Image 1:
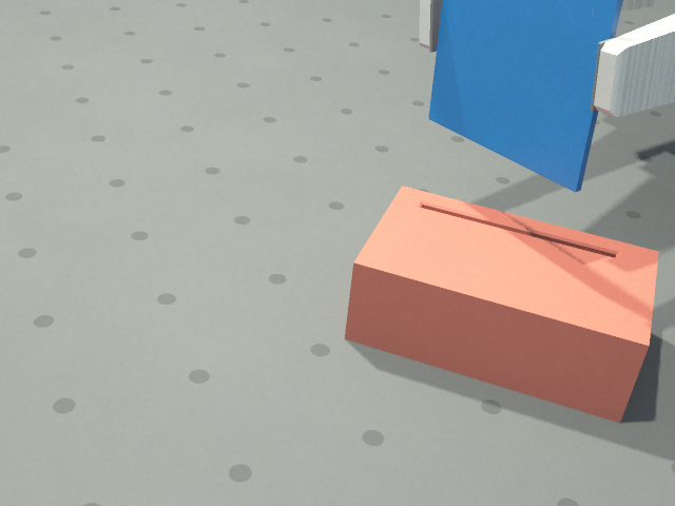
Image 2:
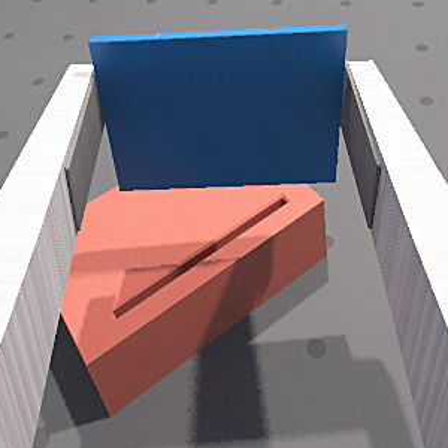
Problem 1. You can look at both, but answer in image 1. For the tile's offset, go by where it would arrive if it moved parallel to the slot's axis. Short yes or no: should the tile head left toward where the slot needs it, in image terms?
No
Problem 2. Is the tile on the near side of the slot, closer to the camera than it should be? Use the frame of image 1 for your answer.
No
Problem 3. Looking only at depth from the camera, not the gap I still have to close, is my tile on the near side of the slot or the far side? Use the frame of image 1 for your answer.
It's on the far side.
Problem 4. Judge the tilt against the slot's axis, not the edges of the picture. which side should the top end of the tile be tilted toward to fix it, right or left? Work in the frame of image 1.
right
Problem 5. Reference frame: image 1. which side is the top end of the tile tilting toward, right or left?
left
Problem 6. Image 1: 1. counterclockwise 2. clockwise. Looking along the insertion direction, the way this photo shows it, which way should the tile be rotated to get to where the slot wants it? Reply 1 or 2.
1
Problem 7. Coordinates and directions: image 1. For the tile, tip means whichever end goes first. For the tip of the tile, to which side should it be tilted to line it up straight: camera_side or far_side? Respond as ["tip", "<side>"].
["tip", "far_side"]
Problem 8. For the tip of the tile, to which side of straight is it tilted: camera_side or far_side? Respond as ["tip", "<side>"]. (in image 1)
["tip", "camera_side"]
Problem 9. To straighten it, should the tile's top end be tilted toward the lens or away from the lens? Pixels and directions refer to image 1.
Toward the lens, 4 degrees.
